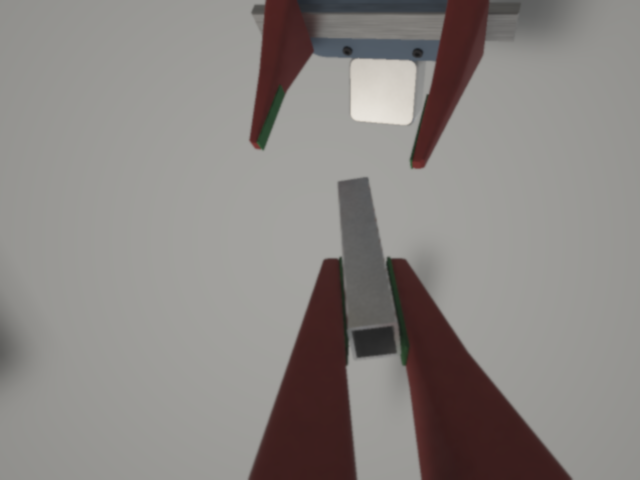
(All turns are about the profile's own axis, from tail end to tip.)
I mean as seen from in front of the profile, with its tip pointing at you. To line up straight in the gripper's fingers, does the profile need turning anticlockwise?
yes
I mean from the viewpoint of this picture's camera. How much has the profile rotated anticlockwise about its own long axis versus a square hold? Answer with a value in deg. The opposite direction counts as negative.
10.1
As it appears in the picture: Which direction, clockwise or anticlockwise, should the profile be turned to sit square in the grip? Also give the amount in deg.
clockwise, 10.1°
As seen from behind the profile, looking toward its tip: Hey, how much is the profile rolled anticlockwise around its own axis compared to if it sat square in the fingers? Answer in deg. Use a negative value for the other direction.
10.1
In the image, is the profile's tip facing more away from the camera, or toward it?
away
